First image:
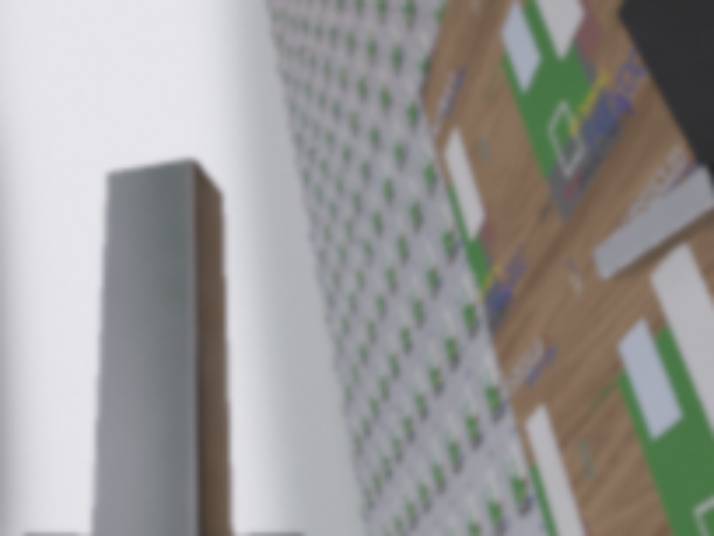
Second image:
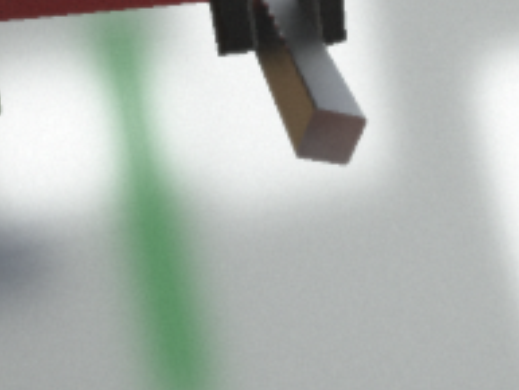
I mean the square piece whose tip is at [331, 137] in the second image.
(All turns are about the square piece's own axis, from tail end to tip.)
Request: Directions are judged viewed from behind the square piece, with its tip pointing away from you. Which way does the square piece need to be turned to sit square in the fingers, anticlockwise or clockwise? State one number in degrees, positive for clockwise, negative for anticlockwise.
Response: 21
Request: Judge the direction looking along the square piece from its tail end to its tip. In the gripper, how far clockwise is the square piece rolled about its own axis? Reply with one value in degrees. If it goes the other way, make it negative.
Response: -21
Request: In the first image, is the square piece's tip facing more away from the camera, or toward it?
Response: Away
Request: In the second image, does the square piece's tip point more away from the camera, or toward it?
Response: Toward
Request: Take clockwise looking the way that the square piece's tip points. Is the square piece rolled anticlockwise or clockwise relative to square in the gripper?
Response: Anticlockwise
